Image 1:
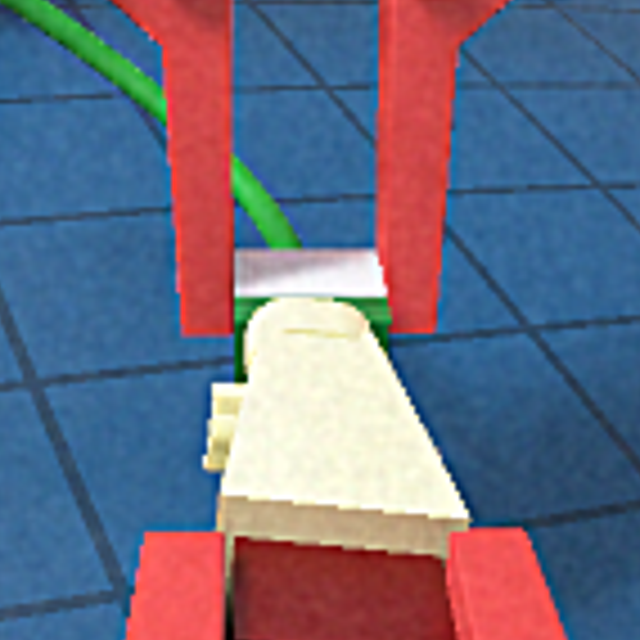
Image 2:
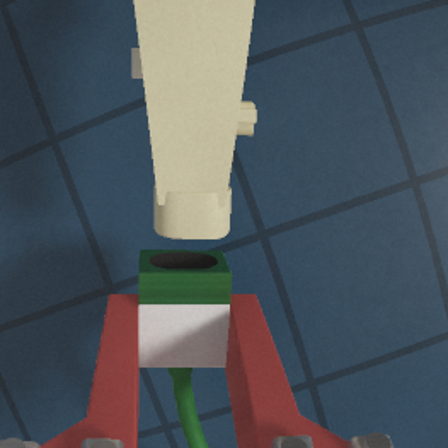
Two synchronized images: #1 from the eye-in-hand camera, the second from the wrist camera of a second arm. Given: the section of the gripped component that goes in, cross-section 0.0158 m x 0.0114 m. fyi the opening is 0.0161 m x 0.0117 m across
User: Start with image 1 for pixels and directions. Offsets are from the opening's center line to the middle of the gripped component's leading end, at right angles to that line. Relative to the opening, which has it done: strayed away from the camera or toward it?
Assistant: toward
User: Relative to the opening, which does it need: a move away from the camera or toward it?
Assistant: away
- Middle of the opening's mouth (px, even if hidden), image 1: (311, 374)
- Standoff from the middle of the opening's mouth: 1.01 cm
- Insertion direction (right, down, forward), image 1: [0.01, -0.53, 0.85]
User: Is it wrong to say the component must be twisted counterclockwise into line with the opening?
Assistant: No
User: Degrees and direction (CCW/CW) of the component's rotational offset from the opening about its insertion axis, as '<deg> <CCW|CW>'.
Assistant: 7 CW
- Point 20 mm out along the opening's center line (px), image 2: (185, 175)
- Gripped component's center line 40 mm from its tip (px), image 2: (195, 36)
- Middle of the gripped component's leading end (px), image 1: (309, 338)
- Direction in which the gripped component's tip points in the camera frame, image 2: [0.00, 0.92, 0.39]
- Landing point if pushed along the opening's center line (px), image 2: (190, 276)
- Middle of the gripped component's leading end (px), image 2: (191, 231)
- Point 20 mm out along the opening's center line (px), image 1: (318, 450)
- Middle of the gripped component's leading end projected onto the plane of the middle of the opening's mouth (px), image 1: (306, 304)
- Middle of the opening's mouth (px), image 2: (183, 260)
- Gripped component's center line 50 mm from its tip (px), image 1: (331, 570)
